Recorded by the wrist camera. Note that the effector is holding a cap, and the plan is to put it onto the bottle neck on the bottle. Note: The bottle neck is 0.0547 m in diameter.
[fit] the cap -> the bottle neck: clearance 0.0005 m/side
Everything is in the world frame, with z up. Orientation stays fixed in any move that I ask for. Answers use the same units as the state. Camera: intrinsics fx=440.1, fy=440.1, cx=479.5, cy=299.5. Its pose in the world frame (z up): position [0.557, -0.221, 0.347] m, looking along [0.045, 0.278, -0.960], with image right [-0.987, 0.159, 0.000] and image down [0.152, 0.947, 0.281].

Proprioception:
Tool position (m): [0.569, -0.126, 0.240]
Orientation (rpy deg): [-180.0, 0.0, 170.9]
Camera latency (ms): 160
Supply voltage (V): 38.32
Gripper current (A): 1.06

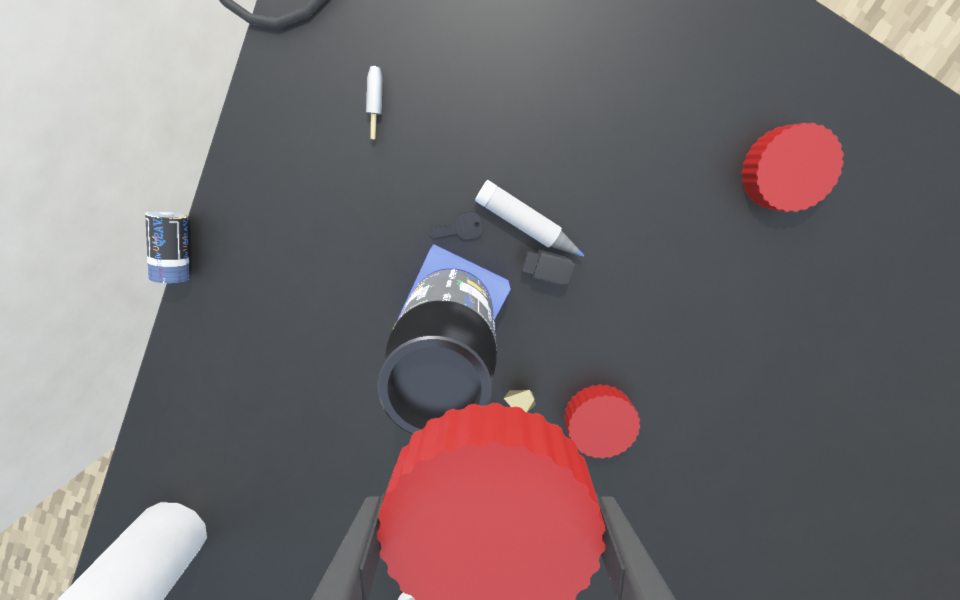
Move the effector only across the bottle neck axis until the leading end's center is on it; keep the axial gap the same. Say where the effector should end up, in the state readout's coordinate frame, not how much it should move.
[0.595, -0.124, 0.240]
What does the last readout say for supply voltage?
38.32 V
